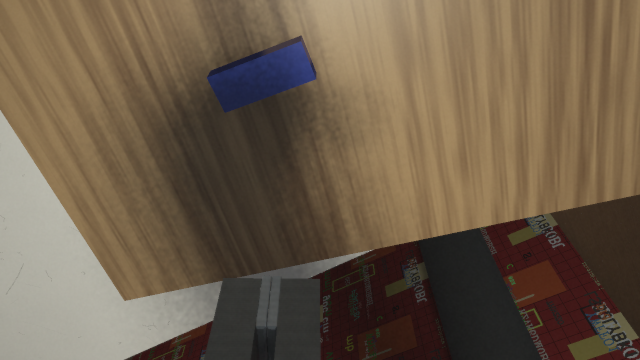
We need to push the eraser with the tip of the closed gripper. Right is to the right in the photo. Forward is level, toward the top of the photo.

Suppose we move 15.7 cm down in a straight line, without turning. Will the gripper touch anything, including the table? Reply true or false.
false
